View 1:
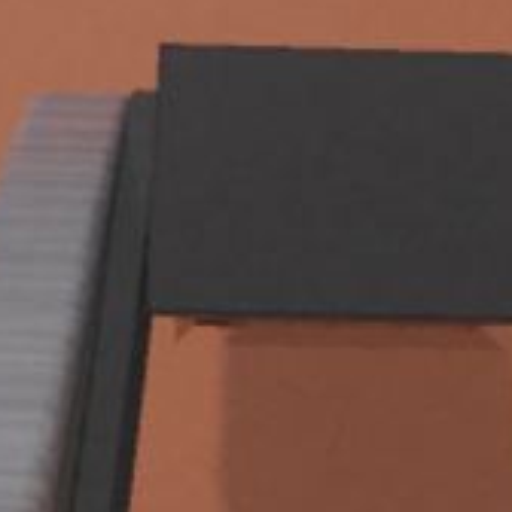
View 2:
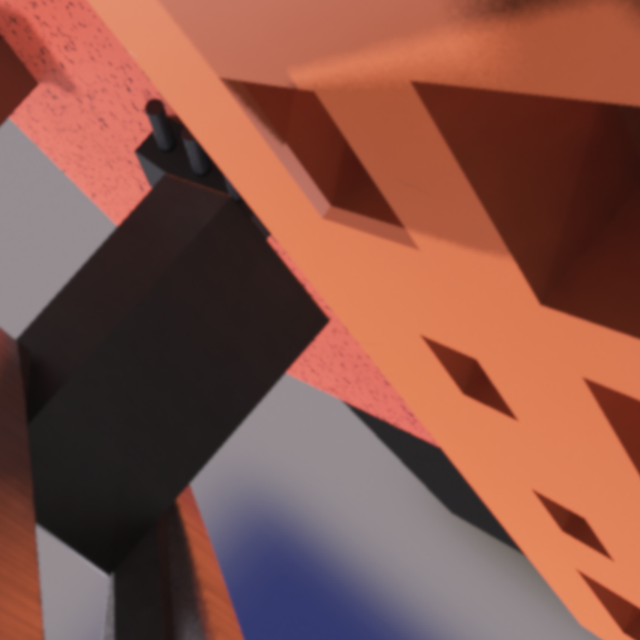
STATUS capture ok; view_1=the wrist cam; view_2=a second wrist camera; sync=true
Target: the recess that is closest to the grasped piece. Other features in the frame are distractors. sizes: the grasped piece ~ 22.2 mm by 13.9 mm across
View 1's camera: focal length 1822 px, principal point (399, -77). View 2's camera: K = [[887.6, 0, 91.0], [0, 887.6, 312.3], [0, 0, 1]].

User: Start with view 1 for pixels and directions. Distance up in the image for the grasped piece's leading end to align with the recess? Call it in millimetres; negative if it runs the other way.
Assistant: 0.1
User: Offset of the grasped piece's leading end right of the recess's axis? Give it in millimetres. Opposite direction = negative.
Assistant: -0.2
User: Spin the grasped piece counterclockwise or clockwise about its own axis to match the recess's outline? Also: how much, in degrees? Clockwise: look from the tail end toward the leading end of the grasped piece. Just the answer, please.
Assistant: 0°
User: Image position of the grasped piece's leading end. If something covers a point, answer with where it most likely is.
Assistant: (345, 225)
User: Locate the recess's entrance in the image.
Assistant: (343, 233)
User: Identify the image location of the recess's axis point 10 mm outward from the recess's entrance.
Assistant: (347, 226)
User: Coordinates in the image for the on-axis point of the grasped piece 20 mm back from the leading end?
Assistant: (354, 207)
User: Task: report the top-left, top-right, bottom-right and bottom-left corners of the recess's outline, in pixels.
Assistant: (201, 135), (489, 142), (487, 332), (193, 326)
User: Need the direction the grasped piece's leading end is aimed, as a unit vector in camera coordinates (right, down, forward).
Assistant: [-0.06, 0.22, 0.97]
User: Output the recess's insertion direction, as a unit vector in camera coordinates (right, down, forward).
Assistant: [-0.06, 0.22, 0.97]
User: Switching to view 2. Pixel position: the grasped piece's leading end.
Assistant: (248, 245)
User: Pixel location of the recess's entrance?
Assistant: (318, 163)
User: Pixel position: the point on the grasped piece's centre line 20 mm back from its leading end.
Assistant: (136, 373)
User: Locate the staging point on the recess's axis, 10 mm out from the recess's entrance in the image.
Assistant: (264, 225)
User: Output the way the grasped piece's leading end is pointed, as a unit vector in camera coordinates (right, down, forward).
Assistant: [0.66, -0.74, 0.07]
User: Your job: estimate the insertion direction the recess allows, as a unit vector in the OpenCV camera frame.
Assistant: [0.66, -0.75, 0.07]
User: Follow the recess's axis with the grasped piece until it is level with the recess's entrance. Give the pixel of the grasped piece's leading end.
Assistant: (319, 164)
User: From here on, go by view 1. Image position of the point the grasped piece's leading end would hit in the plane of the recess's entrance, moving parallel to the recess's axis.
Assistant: (340, 234)
